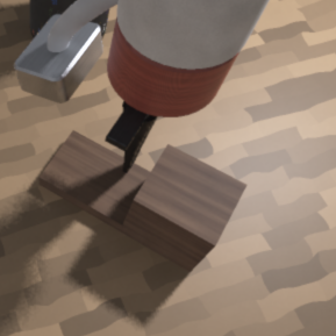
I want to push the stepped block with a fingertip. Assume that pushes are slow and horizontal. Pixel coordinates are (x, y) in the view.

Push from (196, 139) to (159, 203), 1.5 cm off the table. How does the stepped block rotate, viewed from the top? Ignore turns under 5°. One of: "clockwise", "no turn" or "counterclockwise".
no turn
